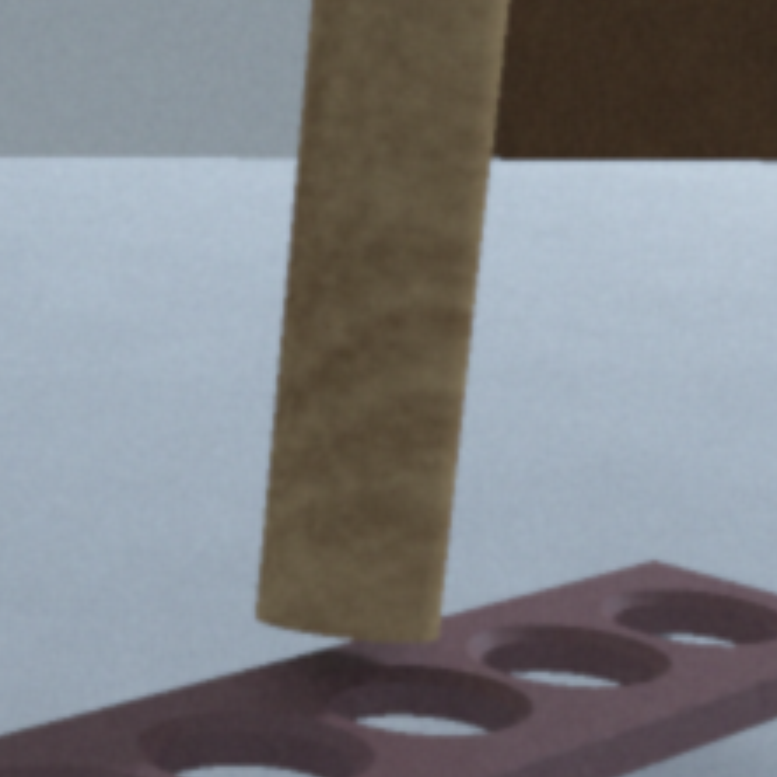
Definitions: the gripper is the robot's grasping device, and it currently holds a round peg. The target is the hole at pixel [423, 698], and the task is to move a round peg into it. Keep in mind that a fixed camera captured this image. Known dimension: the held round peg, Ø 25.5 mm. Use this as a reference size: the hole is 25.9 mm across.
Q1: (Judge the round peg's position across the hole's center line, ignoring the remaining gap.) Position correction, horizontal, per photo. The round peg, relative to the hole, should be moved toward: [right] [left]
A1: Right

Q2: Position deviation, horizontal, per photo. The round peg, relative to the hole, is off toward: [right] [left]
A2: Left

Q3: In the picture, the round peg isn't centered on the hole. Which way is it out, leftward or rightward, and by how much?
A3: Leftward, 11 mm

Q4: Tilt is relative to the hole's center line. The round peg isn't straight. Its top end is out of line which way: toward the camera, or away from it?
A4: away

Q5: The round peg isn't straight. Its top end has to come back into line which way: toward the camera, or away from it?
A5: toward

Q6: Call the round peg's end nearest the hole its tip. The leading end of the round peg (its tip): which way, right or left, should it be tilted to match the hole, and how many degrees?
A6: Right, 1.8°

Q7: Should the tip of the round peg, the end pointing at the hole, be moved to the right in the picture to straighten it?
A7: Yes

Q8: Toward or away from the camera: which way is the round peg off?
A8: Away from the camera

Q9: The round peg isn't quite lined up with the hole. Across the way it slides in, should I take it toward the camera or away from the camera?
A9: toward

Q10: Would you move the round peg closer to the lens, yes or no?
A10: Yes
